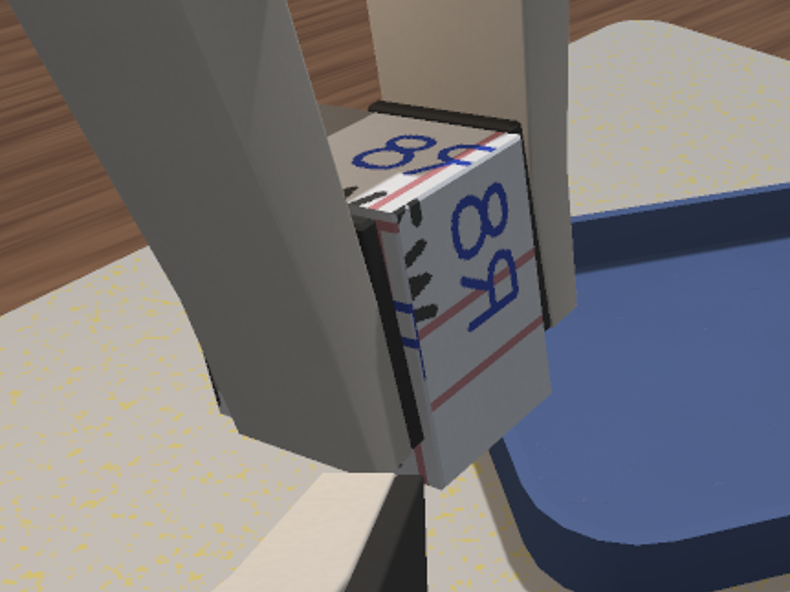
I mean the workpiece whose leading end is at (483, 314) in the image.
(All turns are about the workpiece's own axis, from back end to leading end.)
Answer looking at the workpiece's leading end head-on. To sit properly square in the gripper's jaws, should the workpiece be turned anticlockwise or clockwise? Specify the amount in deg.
Anticlockwise, 2 degrees
